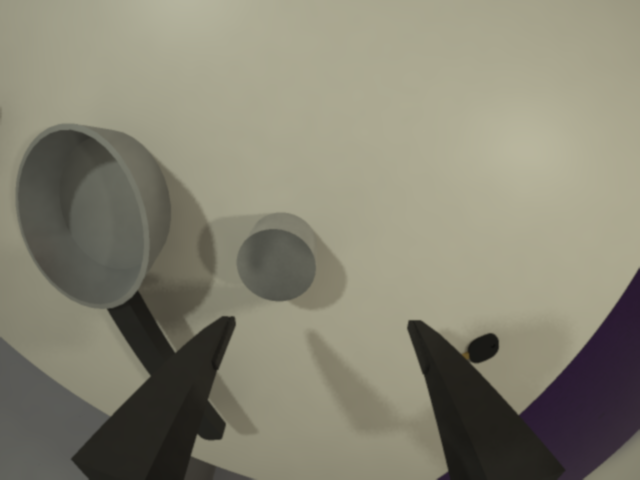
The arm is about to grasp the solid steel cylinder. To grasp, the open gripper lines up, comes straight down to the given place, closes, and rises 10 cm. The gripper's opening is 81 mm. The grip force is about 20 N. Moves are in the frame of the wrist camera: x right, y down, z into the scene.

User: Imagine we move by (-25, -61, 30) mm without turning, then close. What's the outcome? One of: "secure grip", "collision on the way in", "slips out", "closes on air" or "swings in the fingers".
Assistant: closes on air
